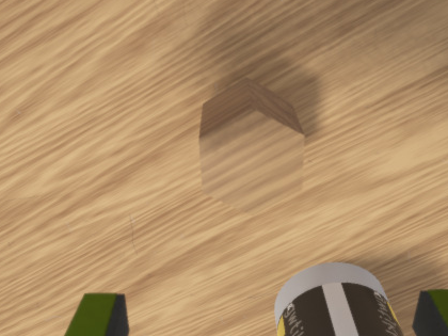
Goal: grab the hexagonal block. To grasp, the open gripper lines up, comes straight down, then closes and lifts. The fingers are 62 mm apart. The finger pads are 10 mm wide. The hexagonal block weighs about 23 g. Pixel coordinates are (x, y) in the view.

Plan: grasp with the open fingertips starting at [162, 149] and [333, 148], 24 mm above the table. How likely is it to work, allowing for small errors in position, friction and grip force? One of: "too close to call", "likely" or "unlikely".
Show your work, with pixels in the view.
Way in: clear.
The fingers overlap it by 13 mm from their tips.
Width at the pads: 34 mm
Once gripped, the pads press on it head-on.
Weight: about 23 g
Center of mass: [249, 143], 0 mm horizontally from the middle of where it's gripped
The pads can hold that.
Answer: likely
